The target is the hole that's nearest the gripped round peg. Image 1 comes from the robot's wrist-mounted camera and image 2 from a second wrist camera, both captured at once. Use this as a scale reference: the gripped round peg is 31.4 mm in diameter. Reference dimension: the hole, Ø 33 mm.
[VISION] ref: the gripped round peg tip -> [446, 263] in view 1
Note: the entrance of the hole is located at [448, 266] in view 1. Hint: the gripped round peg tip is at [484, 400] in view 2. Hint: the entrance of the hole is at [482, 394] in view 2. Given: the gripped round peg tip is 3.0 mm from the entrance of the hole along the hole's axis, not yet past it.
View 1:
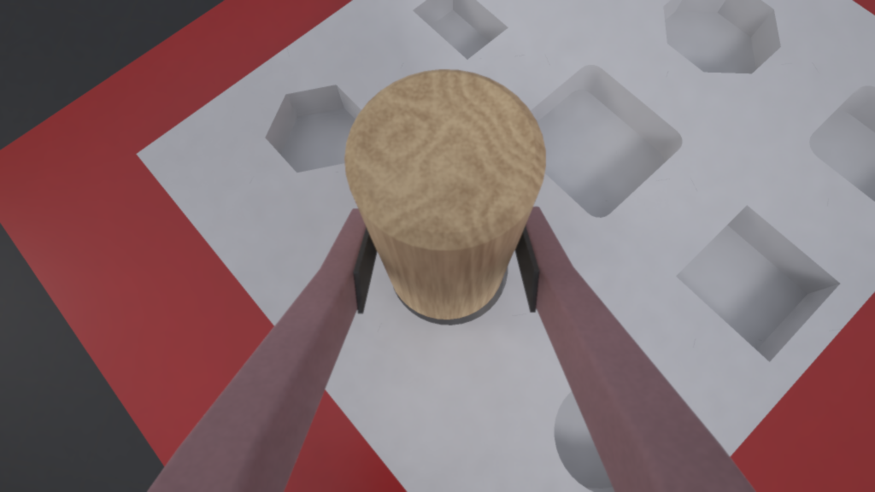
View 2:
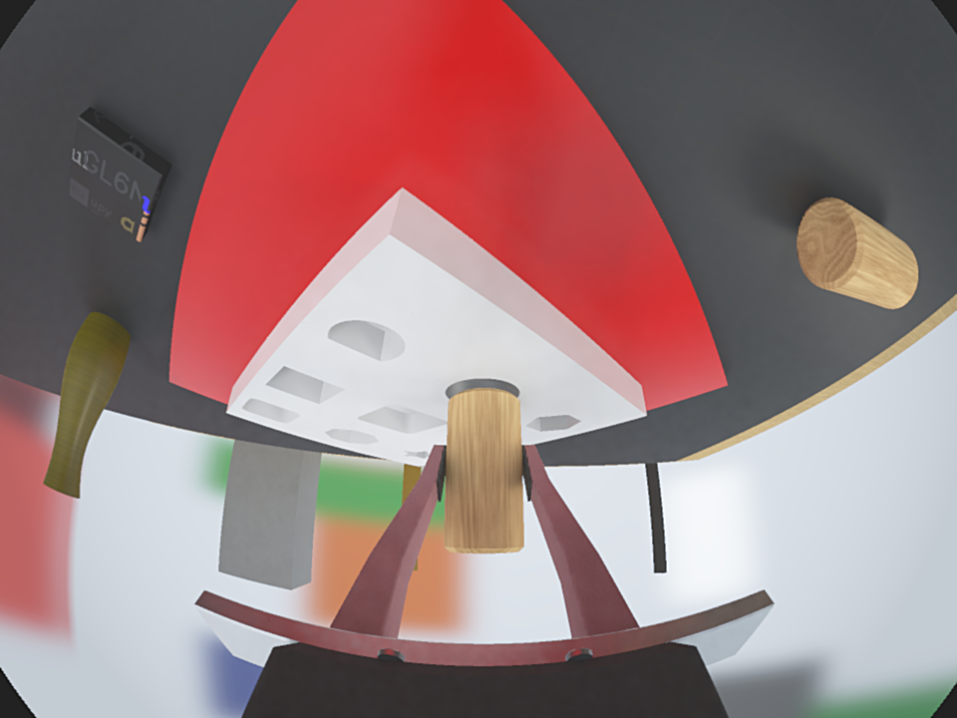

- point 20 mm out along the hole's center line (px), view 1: [448, 243]
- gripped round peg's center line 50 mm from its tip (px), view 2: [484, 516]
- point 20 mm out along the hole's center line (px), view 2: [482, 437]
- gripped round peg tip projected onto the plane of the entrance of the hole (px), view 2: [484, 393]
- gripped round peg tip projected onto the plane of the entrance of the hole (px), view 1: [446, 266]
